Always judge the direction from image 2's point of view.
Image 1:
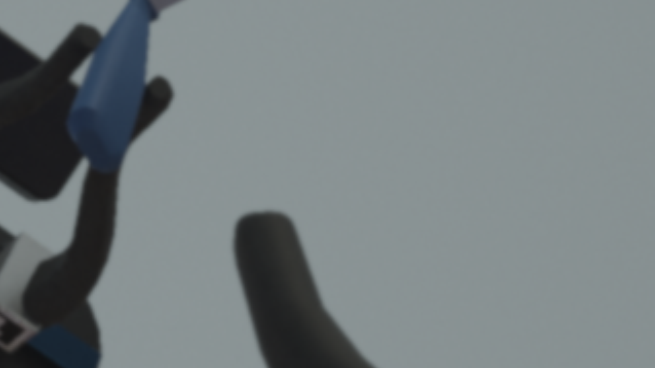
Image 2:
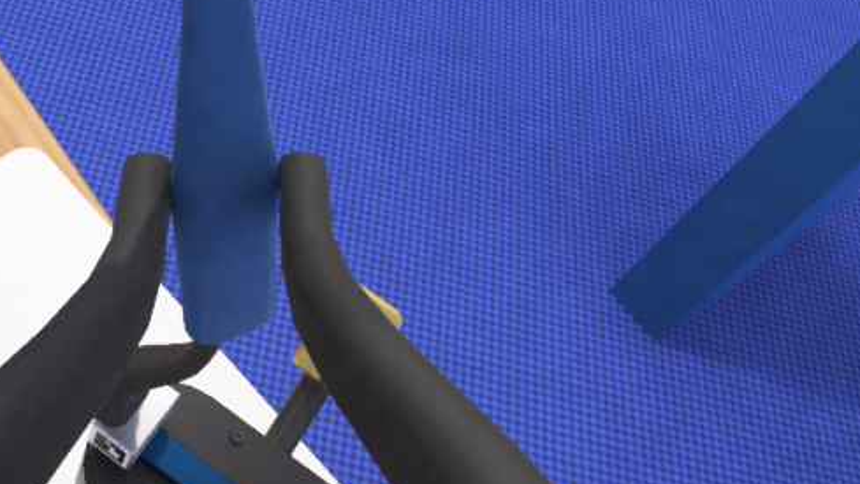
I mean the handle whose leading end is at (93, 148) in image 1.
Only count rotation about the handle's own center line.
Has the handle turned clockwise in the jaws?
no
